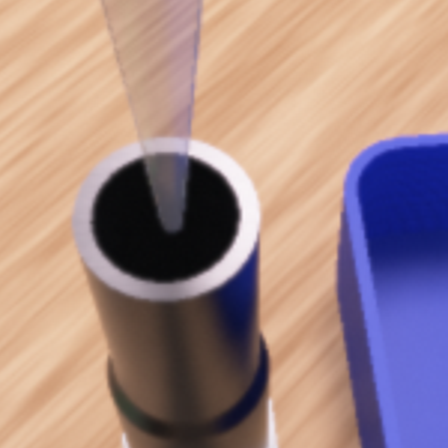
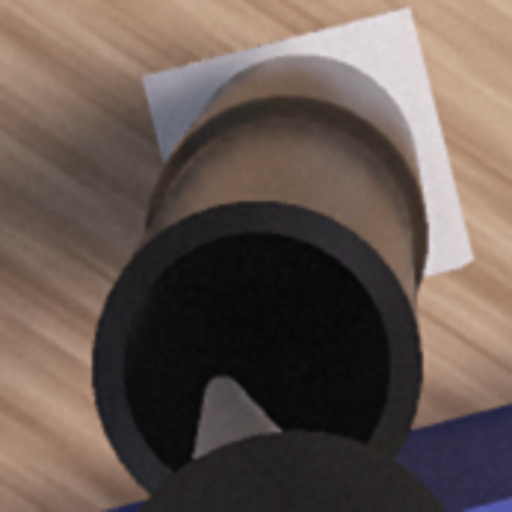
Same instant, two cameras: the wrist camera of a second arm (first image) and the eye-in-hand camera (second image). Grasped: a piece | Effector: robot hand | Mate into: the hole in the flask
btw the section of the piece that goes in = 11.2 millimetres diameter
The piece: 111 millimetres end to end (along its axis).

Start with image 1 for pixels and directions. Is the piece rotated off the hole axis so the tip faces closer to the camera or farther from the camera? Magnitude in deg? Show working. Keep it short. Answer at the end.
Tip at (172, 224)
30 mm back along its center line: (156, 44)
If it were straight, that would be at (151, 77)
The difference has a component of 33.8 px farther from the camera
At about 8.44 px/mm, that's 33.8 / 8.44 = 4.0 mm
Its rear end leans asin(4.0 / 30) = 8° that way, so its tip points closer to the camera
Final answer: closer, 8°
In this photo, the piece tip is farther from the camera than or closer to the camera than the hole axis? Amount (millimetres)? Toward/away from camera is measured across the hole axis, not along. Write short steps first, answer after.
Image 1: tip at (172, 224), hole at (166, 216)
Image 2: tip at (222, 393), hole at (257, 367)
Let g be the gap along the axis, d the offset away from image 1's camera, and s the offset to the right in image 1
s ≈ 0.5 mm
In image 1 it looks -1.0 mm out along the axis: 0.48 g + 0.88 d = -1.0
In image 2 it looks 2.2 mm out along the axis: 0.23 g - 0.48 d + 0.85 s = 2.2
Solving: g = 2.5 mm, d = -2.5 mm
Final answer: closer, 2.5 mm
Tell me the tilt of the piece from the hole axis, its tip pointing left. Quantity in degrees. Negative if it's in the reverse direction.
2
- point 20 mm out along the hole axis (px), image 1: (153, 126)
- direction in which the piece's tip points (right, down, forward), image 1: [-0.08, 0.56, 0.83]
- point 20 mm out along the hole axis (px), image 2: (239, 446)
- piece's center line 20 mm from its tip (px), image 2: (245, 475)
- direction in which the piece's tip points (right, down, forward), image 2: [-0.15, 0.04, 0.99]
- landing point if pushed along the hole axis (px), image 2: (224, 385)
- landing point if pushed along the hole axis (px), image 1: (173, 233)
